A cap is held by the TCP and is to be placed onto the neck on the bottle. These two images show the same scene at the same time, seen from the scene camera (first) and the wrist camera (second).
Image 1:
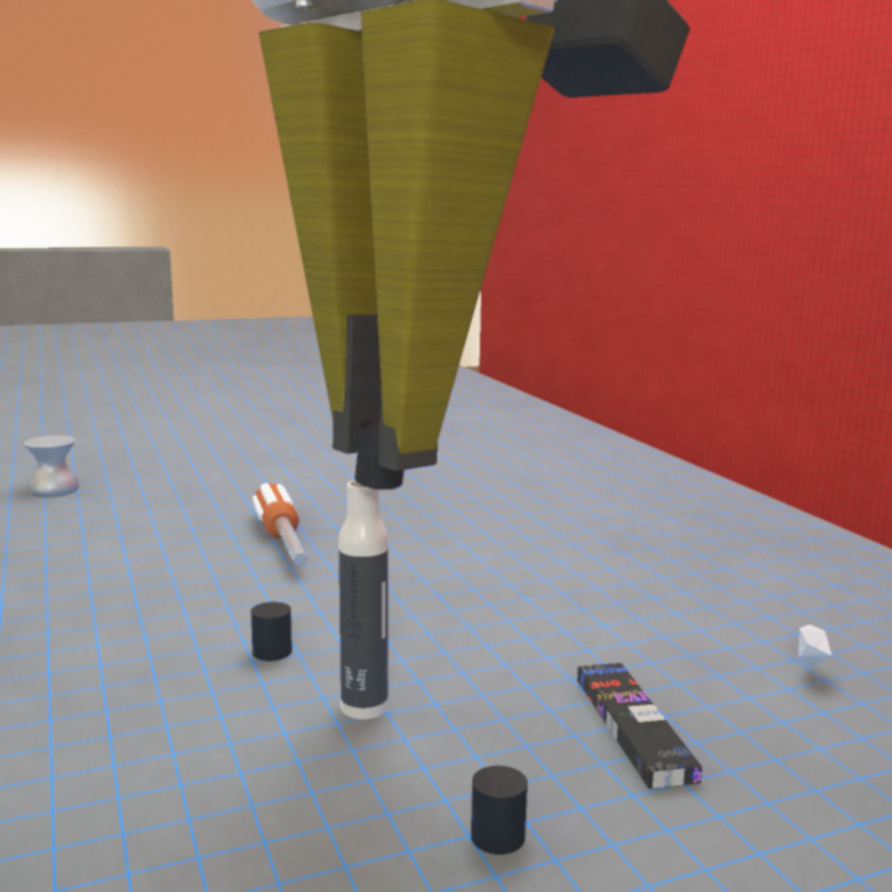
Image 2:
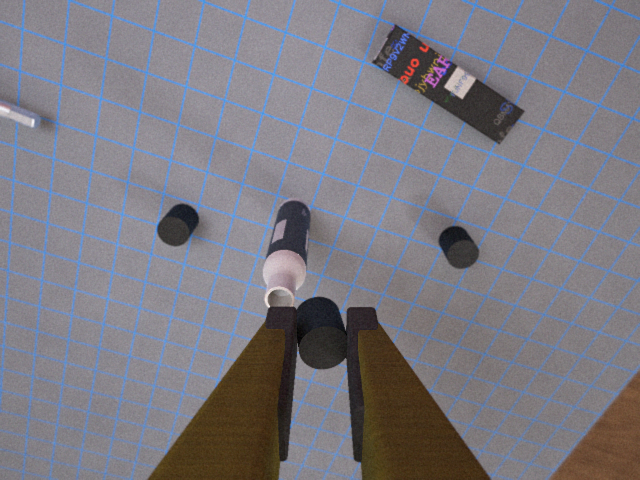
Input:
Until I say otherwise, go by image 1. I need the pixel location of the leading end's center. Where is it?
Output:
[378, 481]
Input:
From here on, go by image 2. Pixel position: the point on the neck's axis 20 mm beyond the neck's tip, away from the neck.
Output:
[273, 336]
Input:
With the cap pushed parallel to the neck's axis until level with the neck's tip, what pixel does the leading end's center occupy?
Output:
[317, 308]
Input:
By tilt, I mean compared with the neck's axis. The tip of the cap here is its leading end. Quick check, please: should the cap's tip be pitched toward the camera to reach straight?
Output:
Yes
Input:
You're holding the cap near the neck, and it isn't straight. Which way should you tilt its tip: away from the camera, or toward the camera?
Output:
toward
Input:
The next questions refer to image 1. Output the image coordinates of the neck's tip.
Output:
[363, 483]
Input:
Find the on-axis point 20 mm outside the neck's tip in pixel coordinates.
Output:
[362, 422]
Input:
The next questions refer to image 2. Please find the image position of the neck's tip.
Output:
[279, 300]
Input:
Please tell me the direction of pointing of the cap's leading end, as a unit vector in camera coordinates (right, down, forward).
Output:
[-0.12, -0.37, 0.92]
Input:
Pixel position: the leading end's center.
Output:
[317, 316]
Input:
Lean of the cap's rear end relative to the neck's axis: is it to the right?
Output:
Yes
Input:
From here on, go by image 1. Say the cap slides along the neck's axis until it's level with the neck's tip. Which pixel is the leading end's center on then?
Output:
[378, 494]
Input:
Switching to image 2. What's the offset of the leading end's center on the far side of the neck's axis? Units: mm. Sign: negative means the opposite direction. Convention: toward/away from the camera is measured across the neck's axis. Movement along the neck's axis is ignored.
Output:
+2.1
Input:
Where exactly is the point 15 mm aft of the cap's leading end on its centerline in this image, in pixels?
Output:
[323, 343]
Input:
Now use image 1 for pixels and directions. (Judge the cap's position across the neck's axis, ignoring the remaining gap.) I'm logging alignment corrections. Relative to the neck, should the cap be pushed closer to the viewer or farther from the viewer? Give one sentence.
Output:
It should be pushed farther from the viewer.
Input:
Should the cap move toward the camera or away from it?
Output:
away
